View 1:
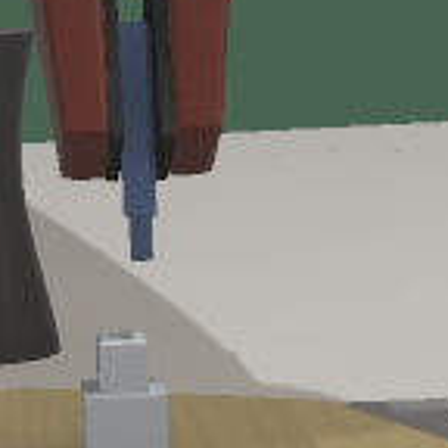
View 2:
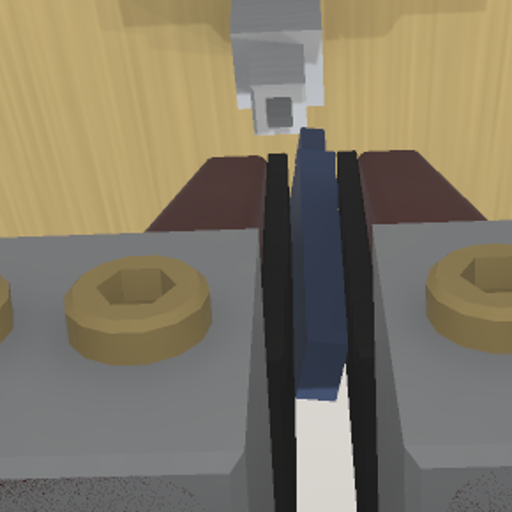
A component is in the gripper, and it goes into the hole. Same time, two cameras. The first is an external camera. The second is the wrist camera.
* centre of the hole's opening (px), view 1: (121, 335)
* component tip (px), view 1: (142, 260)
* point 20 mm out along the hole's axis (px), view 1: (115, 169)
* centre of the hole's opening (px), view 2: (279, 112)
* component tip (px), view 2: (309, 144)
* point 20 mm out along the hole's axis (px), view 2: (281, 267)
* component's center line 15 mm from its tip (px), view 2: (315, 249)
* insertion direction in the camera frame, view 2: [0.00, -0.69, 0.72]
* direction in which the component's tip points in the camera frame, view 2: [0.00, -0.55, 0.83]
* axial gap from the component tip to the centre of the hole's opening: 8 mm
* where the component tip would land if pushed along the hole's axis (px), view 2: (307, 83)
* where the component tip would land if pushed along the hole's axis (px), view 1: (144, 328)
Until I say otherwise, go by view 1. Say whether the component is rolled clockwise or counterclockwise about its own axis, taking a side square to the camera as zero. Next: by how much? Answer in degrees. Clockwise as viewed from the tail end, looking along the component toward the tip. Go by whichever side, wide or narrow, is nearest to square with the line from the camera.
Unclear from this view: probably between 30° clockwise and 13° counterclockwise. A closer look or another angle would help.
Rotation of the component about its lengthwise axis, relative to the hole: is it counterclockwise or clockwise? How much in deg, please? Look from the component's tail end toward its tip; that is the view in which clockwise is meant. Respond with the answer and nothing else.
clockwise, 10°
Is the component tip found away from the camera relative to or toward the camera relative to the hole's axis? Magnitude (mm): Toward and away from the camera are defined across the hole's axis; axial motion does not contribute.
away, 4 mm
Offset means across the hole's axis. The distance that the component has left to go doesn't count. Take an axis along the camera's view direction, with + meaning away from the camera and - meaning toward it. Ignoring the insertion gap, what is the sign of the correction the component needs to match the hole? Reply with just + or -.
-
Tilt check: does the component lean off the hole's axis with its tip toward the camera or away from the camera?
toward
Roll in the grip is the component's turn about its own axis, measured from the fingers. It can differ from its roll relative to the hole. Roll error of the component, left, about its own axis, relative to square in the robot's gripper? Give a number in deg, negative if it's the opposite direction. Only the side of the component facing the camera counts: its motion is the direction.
10
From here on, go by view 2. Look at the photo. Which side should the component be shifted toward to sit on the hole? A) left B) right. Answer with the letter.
A
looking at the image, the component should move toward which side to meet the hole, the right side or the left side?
the left side
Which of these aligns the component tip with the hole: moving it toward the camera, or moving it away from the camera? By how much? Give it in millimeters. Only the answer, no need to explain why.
away, 4 mm
